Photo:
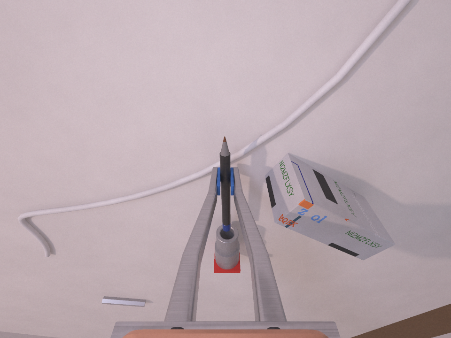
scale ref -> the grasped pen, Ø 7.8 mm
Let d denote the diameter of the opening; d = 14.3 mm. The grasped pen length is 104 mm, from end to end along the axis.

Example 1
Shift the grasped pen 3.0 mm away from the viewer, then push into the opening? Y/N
Yes. It's already straight, so go ahead.
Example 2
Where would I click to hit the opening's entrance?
[227, 232]
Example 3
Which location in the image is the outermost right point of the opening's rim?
[234, 232]
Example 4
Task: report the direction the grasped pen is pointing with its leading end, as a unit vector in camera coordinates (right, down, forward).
[0.02, 0.77, 0.64]
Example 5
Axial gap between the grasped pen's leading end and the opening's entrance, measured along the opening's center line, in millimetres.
11.0 mm
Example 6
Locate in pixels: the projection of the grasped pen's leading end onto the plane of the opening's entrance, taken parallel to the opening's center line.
[226, 235]
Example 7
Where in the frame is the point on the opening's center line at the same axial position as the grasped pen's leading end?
[227, 226]
